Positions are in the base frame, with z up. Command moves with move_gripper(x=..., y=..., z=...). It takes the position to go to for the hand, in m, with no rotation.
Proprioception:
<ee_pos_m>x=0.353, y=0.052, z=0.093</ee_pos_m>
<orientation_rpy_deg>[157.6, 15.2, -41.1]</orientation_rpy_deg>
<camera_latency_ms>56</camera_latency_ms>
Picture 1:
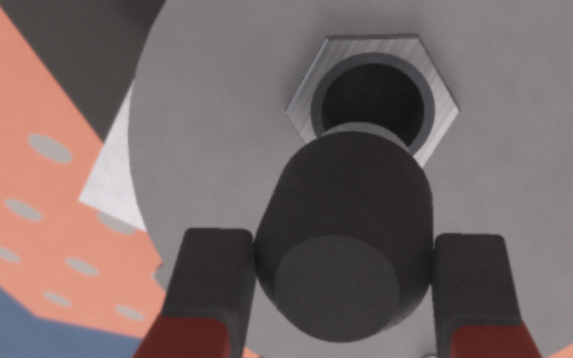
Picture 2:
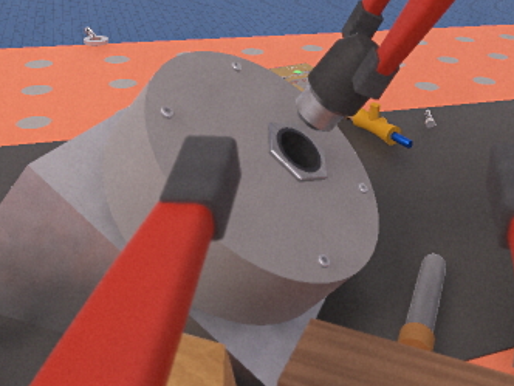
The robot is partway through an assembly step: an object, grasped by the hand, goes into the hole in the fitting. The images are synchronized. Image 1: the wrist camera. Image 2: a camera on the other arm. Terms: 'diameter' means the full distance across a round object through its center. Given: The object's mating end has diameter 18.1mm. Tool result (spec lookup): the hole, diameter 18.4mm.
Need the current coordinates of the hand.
x=0.353, y=0.052, z=0.093
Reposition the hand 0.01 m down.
move_gripper(x=0.353, y=0.052, z=0.083)
